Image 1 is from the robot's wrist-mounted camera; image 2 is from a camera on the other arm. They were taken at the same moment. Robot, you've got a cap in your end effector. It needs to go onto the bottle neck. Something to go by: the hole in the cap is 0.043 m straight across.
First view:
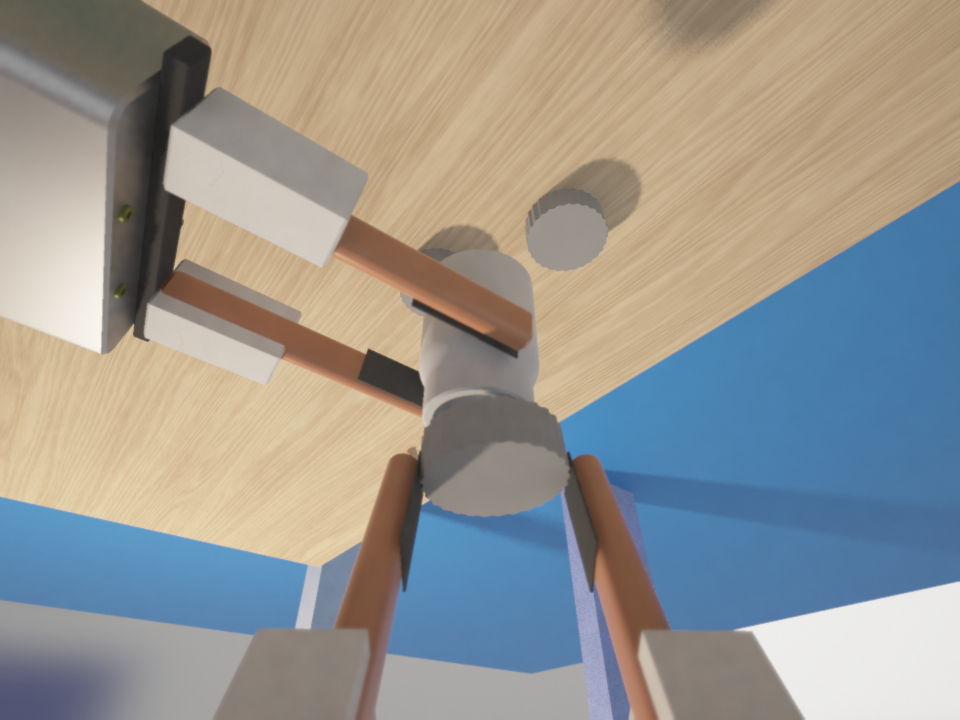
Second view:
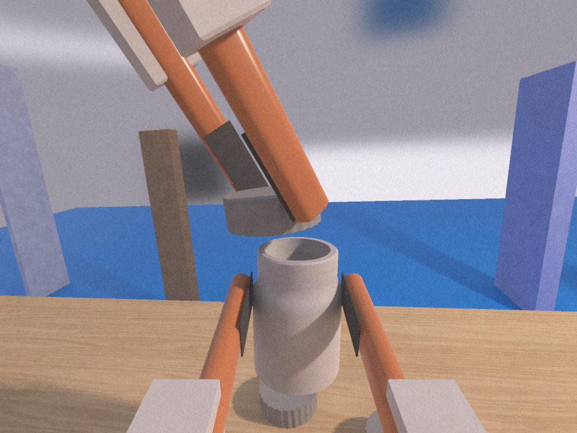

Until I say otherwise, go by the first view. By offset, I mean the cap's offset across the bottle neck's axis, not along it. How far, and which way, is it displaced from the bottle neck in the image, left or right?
5 mm right
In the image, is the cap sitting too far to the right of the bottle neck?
Yes
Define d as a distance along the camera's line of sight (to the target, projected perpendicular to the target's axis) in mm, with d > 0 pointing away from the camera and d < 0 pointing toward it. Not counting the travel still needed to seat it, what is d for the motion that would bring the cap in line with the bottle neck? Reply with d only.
11
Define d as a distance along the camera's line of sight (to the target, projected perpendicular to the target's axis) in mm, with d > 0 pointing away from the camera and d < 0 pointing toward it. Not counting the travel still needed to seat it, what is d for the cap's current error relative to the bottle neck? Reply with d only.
-11
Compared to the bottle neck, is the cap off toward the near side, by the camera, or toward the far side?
Toward the near side, 11 mm.
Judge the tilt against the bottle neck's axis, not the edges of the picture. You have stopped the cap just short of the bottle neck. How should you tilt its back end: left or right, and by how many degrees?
Left, 4°
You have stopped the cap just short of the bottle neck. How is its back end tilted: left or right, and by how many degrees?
Right, 4°
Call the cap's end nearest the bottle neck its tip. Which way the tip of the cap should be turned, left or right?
It should be turned to the right.
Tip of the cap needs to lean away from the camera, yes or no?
No
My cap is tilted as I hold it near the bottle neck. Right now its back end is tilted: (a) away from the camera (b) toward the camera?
b
